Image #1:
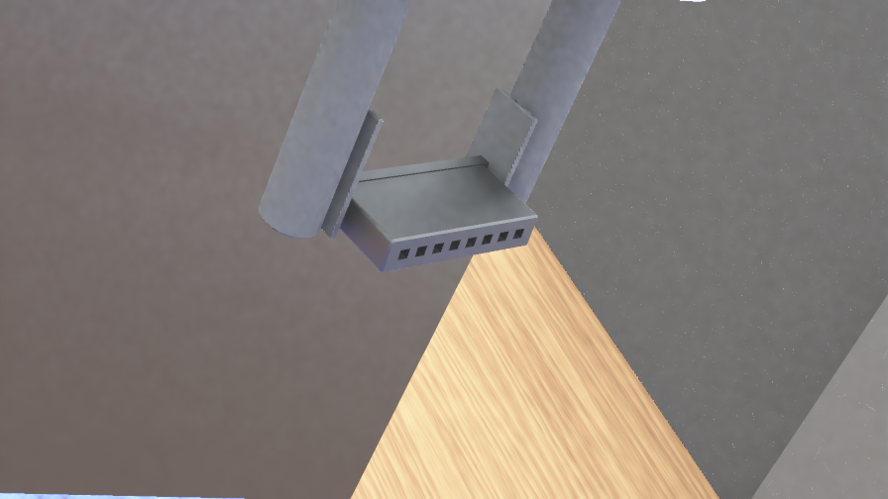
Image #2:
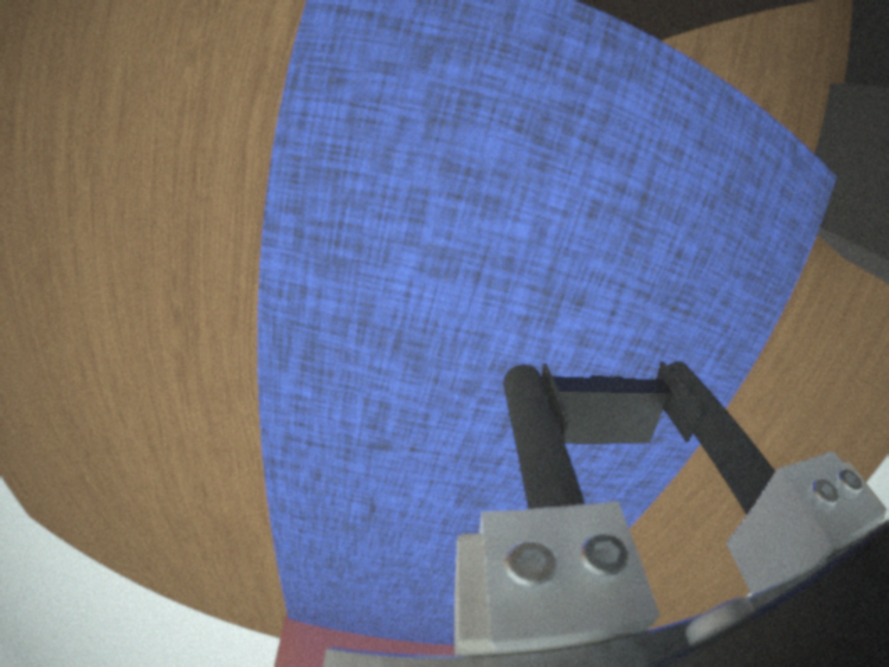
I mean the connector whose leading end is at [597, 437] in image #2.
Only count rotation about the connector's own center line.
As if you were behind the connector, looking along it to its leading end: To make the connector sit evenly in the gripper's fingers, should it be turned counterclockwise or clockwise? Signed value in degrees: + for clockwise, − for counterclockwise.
-6

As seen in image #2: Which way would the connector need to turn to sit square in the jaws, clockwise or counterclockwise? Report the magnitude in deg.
6° counterclockwise

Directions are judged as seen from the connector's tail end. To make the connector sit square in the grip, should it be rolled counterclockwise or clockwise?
Counterclockwise
